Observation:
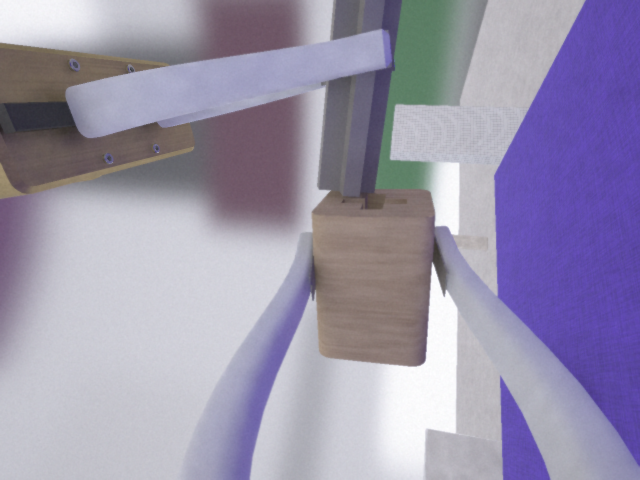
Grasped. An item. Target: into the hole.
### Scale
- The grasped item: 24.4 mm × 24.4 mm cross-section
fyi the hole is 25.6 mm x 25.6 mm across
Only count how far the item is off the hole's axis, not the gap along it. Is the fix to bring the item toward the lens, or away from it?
Toward the lens, 13.9 mm.

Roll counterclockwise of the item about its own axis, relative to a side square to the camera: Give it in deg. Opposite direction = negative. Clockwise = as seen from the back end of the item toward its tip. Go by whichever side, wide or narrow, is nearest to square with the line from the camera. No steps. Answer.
+12

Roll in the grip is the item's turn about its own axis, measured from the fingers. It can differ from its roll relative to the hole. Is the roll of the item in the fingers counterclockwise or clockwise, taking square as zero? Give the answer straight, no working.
counterclockwise

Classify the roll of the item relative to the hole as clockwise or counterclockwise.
counterclockwise

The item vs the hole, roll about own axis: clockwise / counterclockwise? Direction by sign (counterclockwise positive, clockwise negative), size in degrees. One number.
+20

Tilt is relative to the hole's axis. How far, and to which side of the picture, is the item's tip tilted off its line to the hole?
8° to the left

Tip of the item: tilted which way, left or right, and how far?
8° to the left

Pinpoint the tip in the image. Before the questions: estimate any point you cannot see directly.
(345, 189)

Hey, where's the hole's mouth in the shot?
(374, 200)

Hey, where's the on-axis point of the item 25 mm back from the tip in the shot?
(352, 130)

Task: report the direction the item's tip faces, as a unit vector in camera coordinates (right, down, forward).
[-0.09, 0.93, 0.34]

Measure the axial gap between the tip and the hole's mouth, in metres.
0.0018

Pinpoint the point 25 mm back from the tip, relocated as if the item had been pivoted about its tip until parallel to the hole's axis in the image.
(344, 130)

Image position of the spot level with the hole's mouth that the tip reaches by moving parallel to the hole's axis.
(345, 193)
